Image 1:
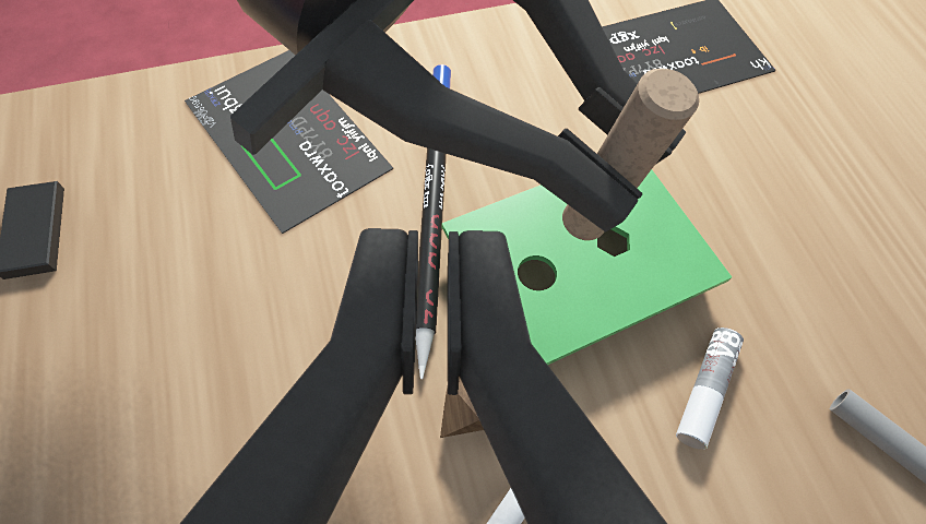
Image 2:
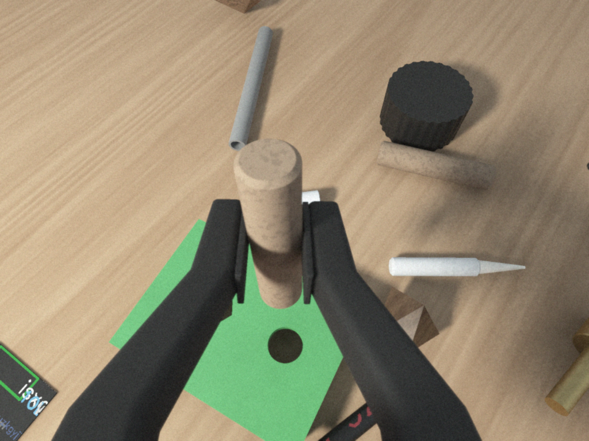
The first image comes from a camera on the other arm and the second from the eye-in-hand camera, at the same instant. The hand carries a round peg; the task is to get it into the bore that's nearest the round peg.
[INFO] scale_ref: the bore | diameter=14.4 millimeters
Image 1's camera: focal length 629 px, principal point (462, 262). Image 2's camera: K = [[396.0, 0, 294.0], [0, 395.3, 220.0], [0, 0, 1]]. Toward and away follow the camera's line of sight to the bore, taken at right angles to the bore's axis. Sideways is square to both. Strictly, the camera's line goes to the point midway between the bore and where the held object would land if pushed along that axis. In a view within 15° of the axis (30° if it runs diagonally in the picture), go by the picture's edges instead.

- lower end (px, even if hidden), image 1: (583, 221)
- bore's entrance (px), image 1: (537, 272)
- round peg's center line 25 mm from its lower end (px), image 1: (612, 177)
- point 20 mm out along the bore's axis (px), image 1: (545, 245)
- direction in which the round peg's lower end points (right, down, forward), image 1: [-0.13, 0.40, 0.91]
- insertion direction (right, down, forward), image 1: [-0.03, 0.47, 0.88]
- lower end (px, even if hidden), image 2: (281, 290)
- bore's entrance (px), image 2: (285, 344)
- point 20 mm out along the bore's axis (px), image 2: (283, 334)
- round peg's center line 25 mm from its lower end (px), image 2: (276, 250)
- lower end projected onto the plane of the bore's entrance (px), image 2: (285, 322)
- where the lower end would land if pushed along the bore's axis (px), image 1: (558, 286)
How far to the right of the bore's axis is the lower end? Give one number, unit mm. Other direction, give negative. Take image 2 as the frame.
0
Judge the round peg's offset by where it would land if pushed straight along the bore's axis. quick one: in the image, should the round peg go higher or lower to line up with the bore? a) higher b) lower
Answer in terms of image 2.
b
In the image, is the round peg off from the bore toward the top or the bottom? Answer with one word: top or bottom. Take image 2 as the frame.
top
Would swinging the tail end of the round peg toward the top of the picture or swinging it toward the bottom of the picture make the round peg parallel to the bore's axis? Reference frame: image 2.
down
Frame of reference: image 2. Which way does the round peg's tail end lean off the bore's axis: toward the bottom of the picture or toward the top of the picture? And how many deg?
7° up
